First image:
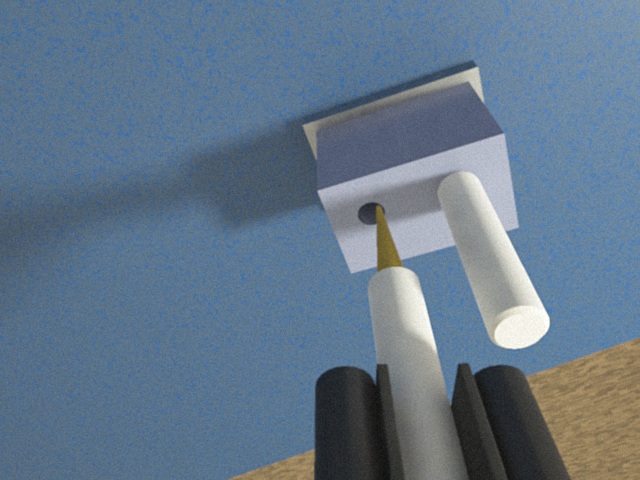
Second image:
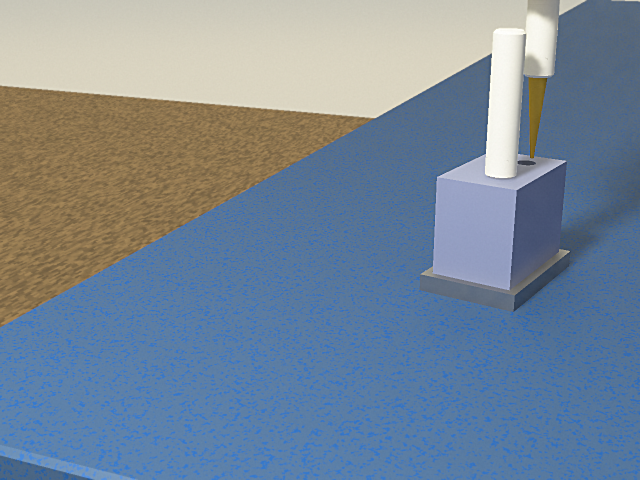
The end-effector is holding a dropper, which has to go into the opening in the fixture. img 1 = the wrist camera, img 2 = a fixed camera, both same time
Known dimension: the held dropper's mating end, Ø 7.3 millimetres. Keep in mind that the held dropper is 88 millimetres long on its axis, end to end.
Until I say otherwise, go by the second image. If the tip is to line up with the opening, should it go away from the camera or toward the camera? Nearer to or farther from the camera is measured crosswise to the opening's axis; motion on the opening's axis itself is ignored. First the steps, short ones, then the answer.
The second image: tip at (531, 157), opening at (526, 162)
The first image: tip at (378, 207), opening at (371, 213)
Let g be the gap along the axis, d the offset away from the second image's camera, and s the offset to the right in the second image
s ≈ 2.2 mm
In the second image it looks 2.1 mm out along the axis: 0.97 g + 0.24 d = 2.1
In the first image it looks 2.3 mm across the axis (right is positive): -0.87 d - 0.49 s = 2.3
Solving: g = 3.1 mm, d = -3.9 mm
Answer: away
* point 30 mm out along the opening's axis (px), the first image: (382, 280)
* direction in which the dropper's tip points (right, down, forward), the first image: [-0.01, -0.59, 0.80]
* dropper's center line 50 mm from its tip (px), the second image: (541, 31)
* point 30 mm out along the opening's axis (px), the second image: (531, 89)
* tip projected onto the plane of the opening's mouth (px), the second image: (531, 165)
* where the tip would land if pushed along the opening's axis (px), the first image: (377, 202)
